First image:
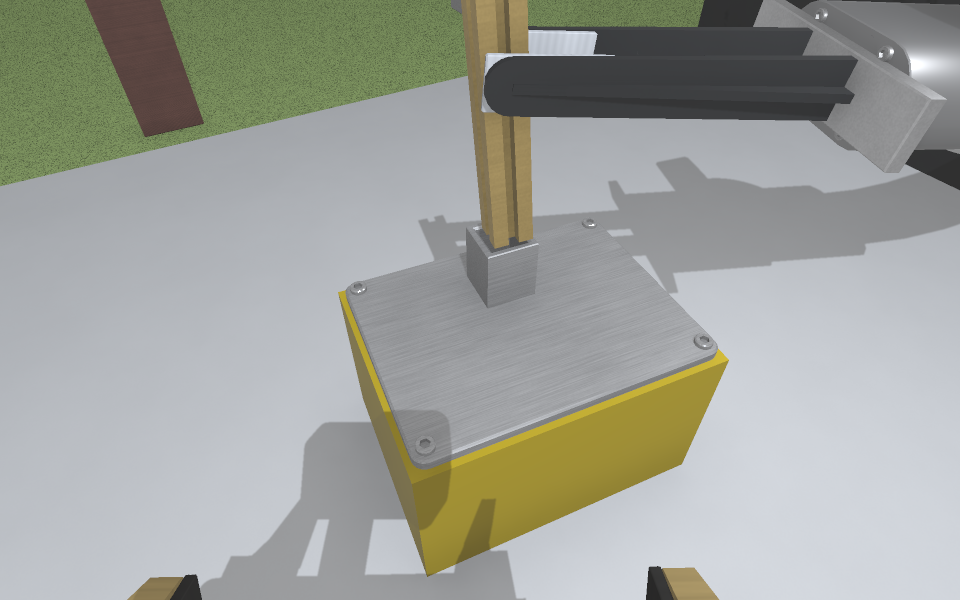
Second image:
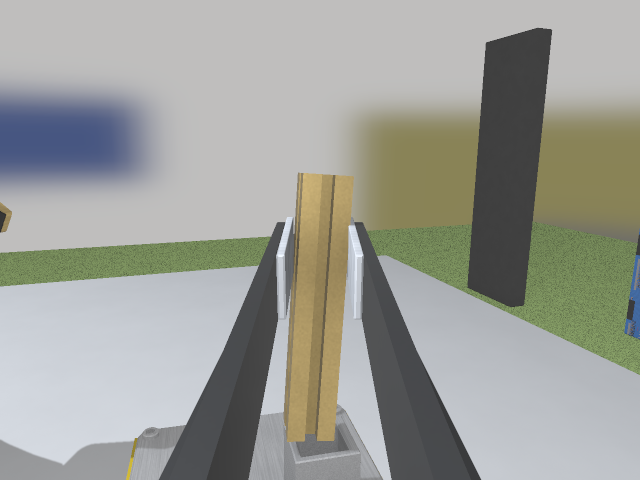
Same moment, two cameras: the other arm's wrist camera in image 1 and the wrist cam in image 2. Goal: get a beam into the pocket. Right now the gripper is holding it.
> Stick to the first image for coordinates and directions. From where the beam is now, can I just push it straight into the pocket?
No. Swing the beam's back end 5° to the right and 2° toward the viewer, pivoting on its tip. Roll it 6° anticlockwise, as seen from its back end. Move the beam 1.9 mm to the left and 3.9 mm away from the viewer. Then guide it straight in.
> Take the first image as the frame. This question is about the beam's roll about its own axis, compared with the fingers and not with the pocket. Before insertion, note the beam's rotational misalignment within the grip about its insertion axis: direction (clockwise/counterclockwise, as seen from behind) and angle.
Counterclockwise, 9°
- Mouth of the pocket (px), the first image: [501, 234]
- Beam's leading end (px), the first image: [507, 232]
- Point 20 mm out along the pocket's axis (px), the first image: [503, 190]
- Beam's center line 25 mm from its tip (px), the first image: [503, 173]
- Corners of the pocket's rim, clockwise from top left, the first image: [475, 228], [511, 219], [528, 241], [491, 251]
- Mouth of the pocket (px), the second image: [320, 437]
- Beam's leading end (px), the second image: [307, 428]
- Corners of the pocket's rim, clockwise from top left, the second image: [293, 427], [336, 421], [349, 448], [302, 455]
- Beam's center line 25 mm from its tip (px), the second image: [312, 356]
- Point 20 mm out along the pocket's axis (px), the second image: [321, 382]
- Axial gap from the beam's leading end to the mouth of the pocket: 3.9 mm
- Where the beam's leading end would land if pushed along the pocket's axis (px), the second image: [307, 439]
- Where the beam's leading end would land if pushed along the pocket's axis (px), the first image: [506, 241]
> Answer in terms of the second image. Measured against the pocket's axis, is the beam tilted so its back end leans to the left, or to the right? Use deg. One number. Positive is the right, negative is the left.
3
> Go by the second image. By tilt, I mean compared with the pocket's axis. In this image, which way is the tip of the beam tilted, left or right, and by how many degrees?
Left, 3 degrees
